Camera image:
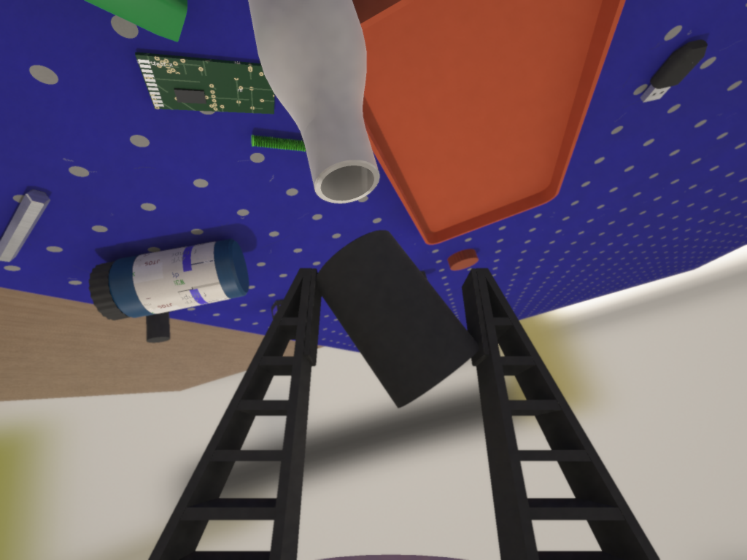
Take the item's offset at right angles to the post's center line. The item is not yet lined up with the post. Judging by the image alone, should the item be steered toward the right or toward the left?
Toward the right
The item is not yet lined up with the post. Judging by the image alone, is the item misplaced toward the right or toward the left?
Toward the left
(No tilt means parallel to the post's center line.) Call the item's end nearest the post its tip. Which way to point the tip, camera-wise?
Away from the camera.
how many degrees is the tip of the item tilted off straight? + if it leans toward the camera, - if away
+3°
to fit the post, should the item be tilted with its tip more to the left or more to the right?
right
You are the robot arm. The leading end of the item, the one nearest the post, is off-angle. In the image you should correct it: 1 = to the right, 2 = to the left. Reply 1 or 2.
1
